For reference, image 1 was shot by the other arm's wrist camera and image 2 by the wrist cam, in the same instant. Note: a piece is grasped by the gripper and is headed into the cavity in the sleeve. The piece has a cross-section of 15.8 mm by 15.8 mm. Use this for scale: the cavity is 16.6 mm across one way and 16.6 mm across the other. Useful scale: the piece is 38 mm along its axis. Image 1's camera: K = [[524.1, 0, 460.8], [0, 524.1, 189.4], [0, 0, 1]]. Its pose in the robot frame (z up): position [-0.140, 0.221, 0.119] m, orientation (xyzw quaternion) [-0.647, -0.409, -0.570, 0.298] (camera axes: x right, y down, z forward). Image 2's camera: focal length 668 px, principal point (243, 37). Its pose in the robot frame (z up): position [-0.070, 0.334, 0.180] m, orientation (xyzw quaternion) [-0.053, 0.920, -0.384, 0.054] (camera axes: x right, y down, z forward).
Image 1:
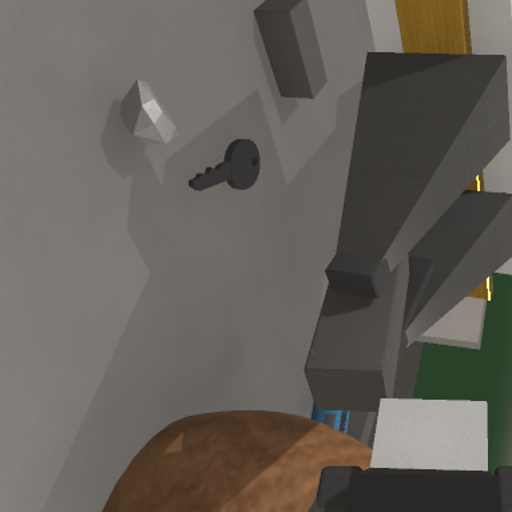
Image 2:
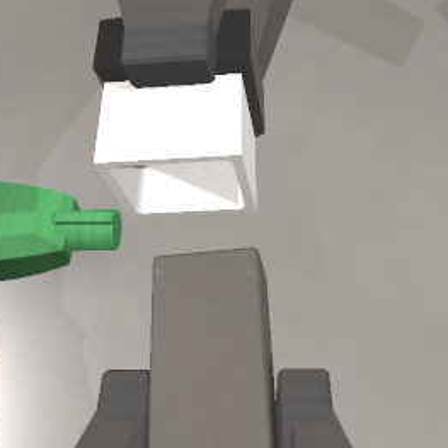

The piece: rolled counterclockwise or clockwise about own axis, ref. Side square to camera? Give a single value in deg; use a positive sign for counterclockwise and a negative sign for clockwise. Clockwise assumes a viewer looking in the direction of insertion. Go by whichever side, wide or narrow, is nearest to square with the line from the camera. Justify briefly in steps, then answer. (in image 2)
Across its tip, its midline runs from (165, 271) to (260, 263)
Square to the camera, that would run from (164, 269) to (260, 265)
So it's rolled about 8° counterclockwise
Answer: 8
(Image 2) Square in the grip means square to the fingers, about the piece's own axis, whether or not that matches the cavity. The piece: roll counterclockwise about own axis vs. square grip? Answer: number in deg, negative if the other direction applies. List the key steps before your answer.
Across its tip, its midline runs from (165, 271) to (260, 263)
Square in the fingers, that would run from (164, 270) to (260, 265)
So it's rolled about 6° counterclockwise
Answer: 6
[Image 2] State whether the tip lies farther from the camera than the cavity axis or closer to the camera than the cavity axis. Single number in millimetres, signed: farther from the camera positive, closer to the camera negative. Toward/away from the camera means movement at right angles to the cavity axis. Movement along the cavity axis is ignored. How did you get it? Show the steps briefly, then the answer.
Image 2: tip at (212, 267), cavity at (180, 189)
Image 1: tip at (348, 392), cavity at (434, 427)
Let g be the gap along the axis, d the offset away from image 2's camera, and s the offset to the right in image 2
s ≈ 5.1 mm
In image 2 it looks 11.8 mm out along the axis: 0.92 g + 0.39 d - 0.01 s = 11.8
In image 1 it looks -17.6 mm across the axis (right is positive): -0.97 d - 0.23 s = -17.6
Solving: g = 5.7 mm, d = 16.9 mm
Answer: 16.9
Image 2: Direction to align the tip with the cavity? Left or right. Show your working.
Tip at (212, 267), cavity at (180, 189)
Gap along the axis ≈ 5.6 mm
Pushed straight in, it lands at (213, 232)
Its miss has a component of 33.8 px right
Scale that way ≈ 6.63 px/mm
Offset = 33.8 / 6.63 = 5.1 mm
Answer: left
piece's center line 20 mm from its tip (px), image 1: (365, 310)
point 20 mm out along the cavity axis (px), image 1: (440, 341)
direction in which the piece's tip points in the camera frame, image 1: [-0.03, 0.64, -0.77]
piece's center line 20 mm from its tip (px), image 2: (216, 412)
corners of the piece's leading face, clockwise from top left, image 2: (155, 256), (255, 247), (264, 277), (175, 285)
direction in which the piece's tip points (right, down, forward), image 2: [-0.05, -0.80, 0.60]
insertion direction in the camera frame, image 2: [-0.01, -0.81, 0.59]
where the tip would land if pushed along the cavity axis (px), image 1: (343, 419)
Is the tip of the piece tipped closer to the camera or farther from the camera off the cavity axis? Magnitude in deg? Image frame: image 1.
farther, 3 degrees
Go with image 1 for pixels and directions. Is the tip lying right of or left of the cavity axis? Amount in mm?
left, 17.6 mm
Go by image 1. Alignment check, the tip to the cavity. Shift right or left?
right
